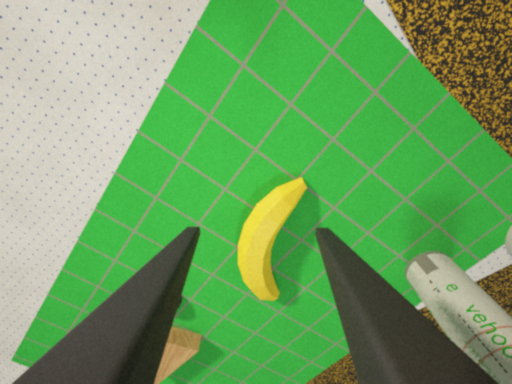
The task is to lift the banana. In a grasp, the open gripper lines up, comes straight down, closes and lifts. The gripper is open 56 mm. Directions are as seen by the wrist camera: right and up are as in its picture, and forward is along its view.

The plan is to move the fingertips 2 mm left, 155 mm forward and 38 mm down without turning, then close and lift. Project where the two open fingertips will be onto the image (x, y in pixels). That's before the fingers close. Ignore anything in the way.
(228, 243) and (280, 244)

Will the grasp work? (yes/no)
yes

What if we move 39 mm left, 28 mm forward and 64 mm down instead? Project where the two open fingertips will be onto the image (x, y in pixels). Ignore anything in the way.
(145, 330) and (239, 331)

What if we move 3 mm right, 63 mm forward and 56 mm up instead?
(223, 141) and (299, 141)
